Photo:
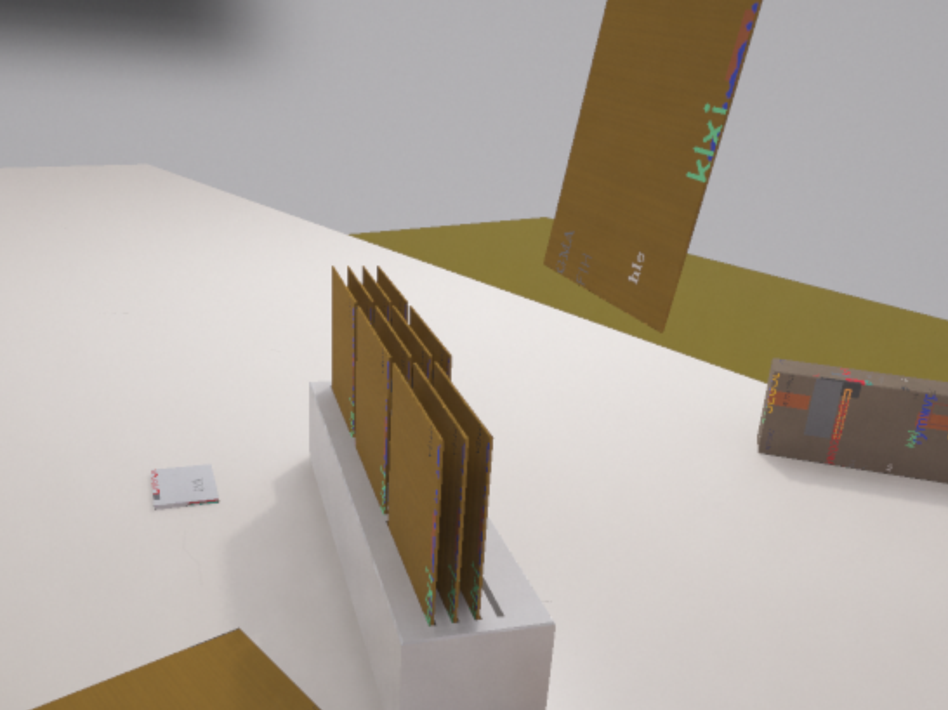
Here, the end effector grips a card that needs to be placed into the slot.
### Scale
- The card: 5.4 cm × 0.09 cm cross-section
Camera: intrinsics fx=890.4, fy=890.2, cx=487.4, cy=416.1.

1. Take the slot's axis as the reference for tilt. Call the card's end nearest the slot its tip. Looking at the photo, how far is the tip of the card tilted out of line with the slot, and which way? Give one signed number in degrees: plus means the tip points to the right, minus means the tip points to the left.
-8°
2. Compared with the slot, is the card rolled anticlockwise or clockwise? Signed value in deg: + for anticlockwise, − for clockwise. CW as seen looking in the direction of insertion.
8
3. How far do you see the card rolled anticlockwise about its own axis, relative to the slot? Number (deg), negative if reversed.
8
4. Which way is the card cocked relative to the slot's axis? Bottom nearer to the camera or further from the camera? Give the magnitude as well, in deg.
2° nearer
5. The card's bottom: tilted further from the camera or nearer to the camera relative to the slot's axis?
Nearer
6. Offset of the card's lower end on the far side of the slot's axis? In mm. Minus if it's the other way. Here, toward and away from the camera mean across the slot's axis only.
-7.2
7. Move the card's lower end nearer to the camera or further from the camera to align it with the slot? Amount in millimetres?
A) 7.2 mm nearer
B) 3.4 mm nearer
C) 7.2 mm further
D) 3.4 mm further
C
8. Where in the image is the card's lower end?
(597, 295)
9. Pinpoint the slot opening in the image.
(471, 561)
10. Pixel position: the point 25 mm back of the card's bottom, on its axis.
(624, 192)
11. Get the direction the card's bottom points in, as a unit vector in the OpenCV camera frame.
[-0.21, 0.91, 0.36]
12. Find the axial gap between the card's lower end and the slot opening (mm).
82.8
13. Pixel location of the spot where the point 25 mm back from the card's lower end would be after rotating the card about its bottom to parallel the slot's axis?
(609, 191)
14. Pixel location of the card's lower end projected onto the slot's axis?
(491, 279)
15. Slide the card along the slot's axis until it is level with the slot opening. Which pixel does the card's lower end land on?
(563, 584)
